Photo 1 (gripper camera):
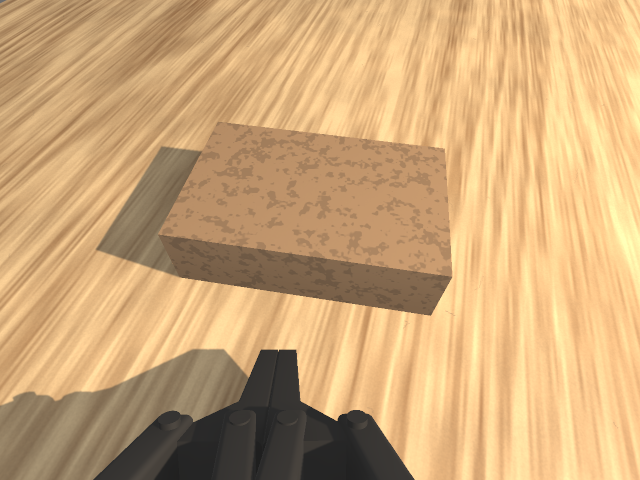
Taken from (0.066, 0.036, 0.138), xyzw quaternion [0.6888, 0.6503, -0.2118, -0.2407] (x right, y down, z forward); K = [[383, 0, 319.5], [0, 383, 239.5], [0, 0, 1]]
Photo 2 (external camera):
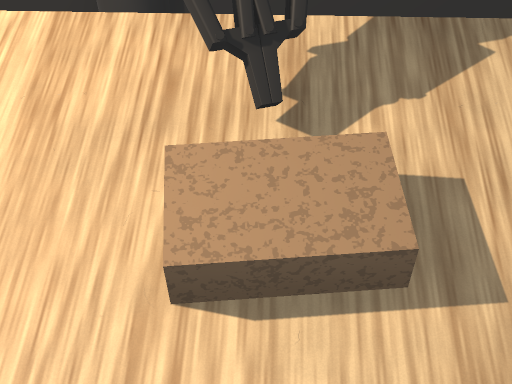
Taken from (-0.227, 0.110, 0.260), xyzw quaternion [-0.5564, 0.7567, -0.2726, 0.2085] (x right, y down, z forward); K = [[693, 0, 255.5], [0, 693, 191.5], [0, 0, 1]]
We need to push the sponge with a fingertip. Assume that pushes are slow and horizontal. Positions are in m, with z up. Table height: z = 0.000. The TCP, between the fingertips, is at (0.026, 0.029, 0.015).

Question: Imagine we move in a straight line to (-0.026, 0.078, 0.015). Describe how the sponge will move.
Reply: It slides, and turns counterclockwise by about 25° (seen from above).

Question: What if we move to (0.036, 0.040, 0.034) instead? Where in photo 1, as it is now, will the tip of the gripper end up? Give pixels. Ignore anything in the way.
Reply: (319, 390)

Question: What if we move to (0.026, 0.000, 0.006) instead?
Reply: (192, 390)
